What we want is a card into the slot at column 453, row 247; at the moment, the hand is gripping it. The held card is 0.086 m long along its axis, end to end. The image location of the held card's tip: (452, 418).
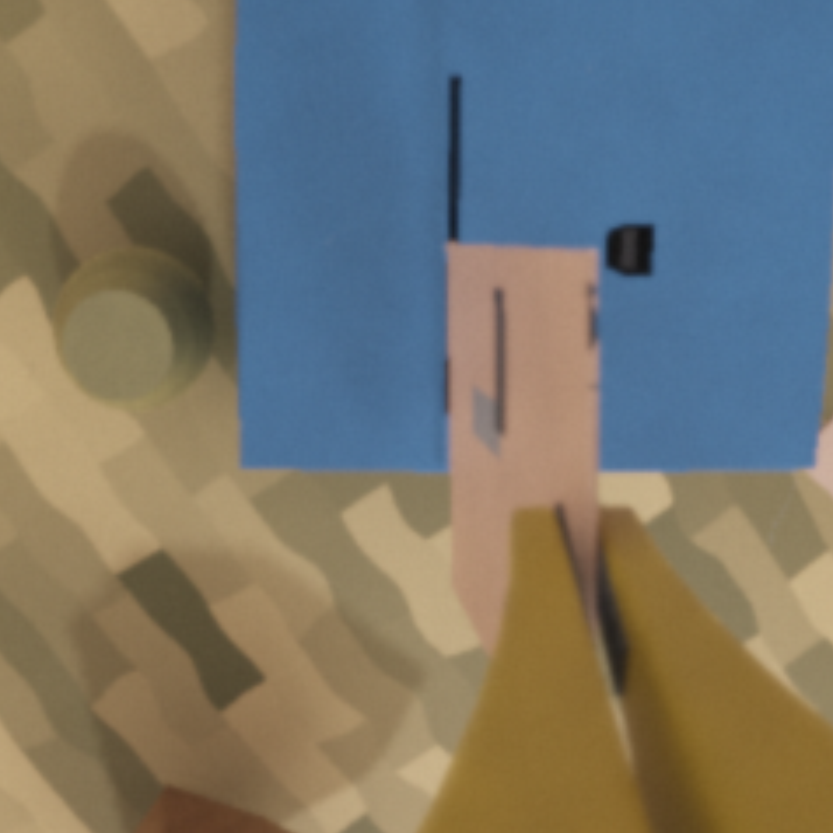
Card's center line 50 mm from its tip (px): (514, 481)
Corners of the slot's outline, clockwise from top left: (449, 78), (461, 78), (455, 409), (444, 409)
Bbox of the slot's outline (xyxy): [444, 78, 461, 409]
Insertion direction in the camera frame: [0.01, -0.18, 0.98]
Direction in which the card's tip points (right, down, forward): [-0.10, -0.04, 0.99]
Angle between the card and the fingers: 18.5°
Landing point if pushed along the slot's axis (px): (450, 398)
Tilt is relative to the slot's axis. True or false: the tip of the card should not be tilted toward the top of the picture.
False
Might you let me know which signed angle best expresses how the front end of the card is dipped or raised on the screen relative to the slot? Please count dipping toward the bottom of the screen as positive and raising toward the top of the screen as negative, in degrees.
+8.0°
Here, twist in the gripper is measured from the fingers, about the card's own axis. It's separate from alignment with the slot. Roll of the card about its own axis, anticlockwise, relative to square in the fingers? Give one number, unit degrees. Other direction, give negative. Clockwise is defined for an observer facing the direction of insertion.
1.1
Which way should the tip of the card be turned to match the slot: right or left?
Right
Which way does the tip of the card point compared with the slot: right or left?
Left
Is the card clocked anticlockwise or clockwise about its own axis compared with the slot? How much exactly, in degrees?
Anticlockwise, 1.3°
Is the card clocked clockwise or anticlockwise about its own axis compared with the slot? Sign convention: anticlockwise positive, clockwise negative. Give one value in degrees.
1.3
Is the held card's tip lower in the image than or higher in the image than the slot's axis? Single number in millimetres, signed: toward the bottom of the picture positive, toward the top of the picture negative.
25
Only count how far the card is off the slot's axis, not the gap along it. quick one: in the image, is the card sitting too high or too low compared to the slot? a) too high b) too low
b
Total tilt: 10.2°
